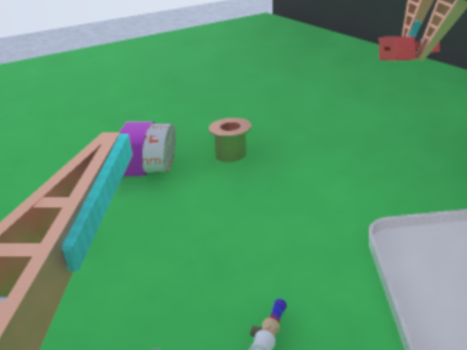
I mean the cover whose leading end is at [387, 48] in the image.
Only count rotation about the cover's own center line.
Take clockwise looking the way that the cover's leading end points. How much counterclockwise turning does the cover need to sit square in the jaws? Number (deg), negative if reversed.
20

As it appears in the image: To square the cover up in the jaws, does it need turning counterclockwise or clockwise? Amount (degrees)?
20 deg clockwise
